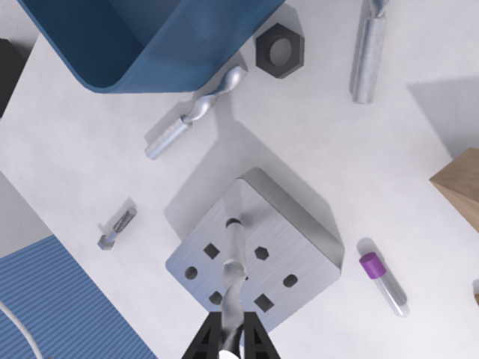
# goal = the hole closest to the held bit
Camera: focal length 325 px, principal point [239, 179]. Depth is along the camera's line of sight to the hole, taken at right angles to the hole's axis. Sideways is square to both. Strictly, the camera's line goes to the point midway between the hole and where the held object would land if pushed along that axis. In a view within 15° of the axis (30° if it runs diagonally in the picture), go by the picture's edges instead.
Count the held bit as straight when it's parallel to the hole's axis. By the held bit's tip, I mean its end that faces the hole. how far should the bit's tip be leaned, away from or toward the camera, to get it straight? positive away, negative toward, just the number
-14°
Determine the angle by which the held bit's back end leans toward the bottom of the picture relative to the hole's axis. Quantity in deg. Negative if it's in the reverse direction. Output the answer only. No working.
17
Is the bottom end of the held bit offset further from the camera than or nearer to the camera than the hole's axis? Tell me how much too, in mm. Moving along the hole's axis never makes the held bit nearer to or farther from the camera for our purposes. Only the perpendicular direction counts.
4 mm nearer
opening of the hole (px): [234, 226]
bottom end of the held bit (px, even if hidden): [235, 230]
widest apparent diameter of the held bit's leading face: 15 px
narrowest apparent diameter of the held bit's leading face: 14 px
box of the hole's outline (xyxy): [225, 217, 242, 235]
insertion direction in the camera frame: [0.37, -0.25, 0.89]
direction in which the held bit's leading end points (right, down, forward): [0.00, -0.27, 0.96]
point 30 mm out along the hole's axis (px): [212, 247]
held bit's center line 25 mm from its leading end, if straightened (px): [217, 249]
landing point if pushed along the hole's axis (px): [240, 225]
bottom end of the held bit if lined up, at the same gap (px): [229, 231]
